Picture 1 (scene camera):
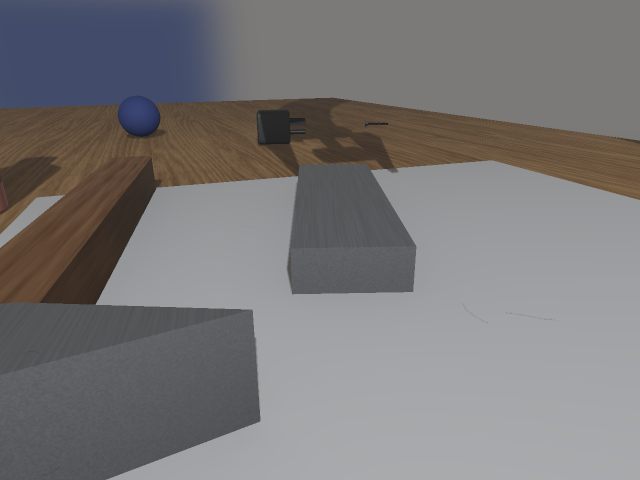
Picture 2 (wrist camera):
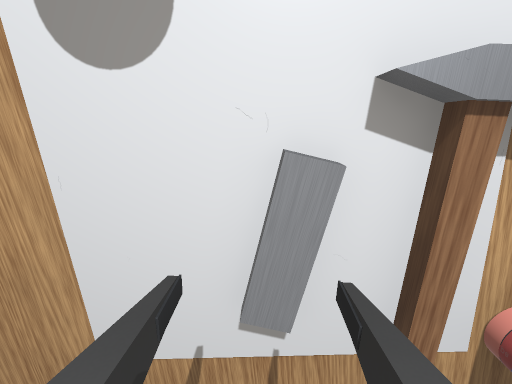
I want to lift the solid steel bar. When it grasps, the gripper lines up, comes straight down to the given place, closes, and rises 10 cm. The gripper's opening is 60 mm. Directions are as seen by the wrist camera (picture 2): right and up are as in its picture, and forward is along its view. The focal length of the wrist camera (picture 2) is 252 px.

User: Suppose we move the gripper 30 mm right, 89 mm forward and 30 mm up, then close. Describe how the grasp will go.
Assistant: It swings in the fingers, since they grip too far from its center of mass.
